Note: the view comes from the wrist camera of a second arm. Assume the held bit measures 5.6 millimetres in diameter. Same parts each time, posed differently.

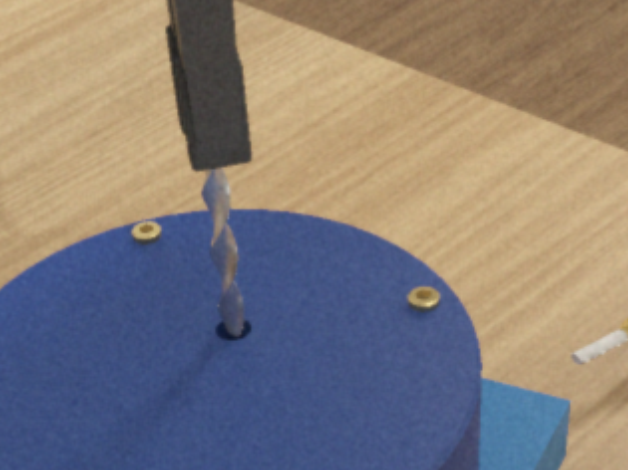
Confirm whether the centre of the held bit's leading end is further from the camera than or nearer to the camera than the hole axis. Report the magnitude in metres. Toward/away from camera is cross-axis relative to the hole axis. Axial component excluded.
0.0000 m
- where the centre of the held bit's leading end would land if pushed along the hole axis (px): [233, 328]

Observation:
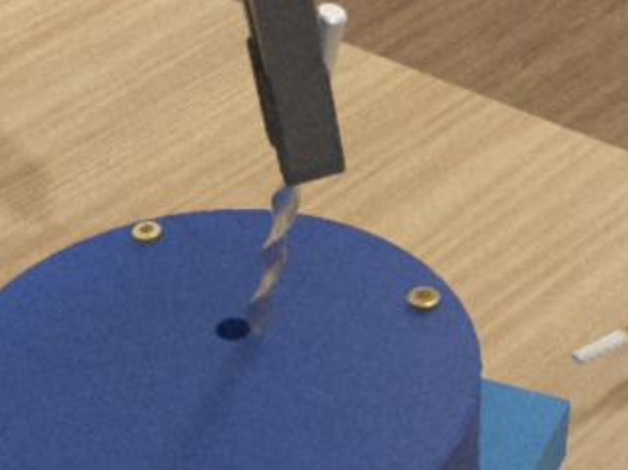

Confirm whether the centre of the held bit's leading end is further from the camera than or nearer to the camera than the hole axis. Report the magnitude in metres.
0.0026 m nearer
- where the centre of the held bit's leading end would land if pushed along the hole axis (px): [256, 333]

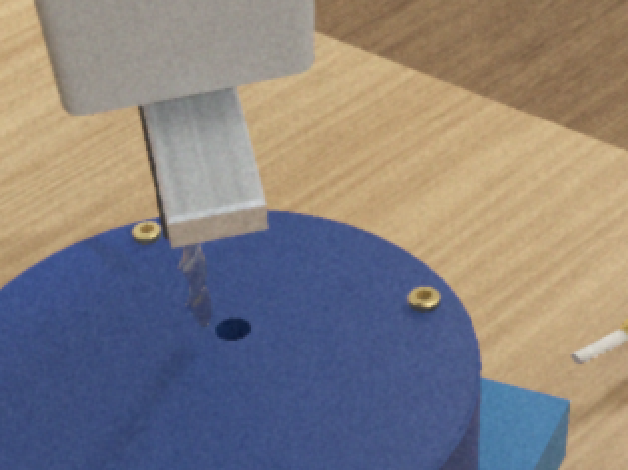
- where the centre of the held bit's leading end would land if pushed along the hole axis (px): [203, 332]
